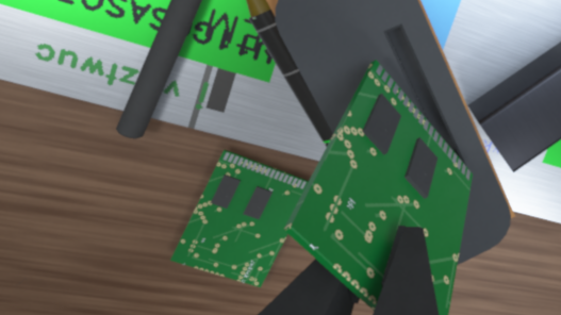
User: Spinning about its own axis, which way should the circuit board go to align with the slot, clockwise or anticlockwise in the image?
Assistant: It should go clockwise.
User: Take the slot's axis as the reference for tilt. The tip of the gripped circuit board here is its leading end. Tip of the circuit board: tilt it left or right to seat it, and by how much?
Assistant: Left by 20°
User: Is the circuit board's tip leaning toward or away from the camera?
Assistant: It's leaning toward the camera.
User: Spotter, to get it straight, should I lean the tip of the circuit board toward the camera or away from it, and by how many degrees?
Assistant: Away from the camera, 12°
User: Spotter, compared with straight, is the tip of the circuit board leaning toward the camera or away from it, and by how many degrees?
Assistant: Toward the camera, 12°
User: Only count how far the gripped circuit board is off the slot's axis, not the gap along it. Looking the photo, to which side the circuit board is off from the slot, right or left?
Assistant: Left
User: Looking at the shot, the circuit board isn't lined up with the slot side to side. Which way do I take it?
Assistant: Right
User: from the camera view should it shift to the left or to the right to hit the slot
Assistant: to the right
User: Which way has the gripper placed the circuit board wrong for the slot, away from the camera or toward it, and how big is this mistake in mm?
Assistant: Away from the camera, 2.3 mm.
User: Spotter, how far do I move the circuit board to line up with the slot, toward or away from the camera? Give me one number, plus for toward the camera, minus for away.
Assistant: +2.3 mm
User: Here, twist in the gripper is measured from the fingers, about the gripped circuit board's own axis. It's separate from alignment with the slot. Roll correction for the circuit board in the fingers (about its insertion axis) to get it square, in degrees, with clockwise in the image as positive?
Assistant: 32°
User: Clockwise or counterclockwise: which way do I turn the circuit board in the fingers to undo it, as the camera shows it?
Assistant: clockwise
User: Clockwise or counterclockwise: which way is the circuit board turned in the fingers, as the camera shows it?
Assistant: counterclockwise
